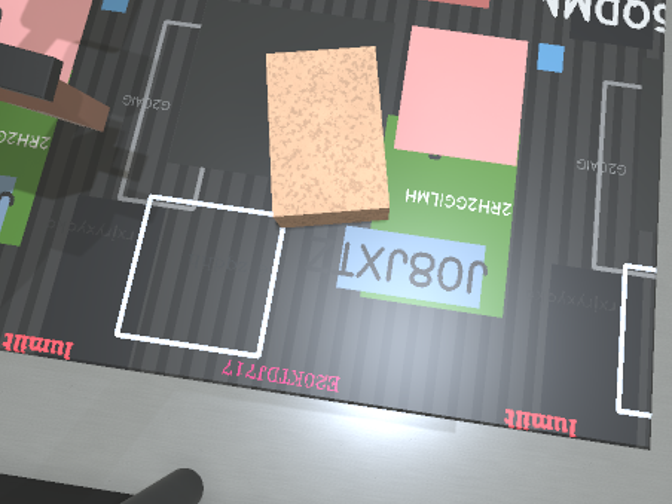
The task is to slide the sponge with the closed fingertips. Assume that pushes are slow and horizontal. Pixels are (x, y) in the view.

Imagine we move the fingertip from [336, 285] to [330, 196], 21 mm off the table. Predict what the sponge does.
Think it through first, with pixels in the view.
In the view, it goes mostly up.
The center of mass is at [327, 137].
The push's line passes through the center of mass.
Pushing up, through the center of mass, slides it with almost no turn.
Answer: It slides along with almost no turn.
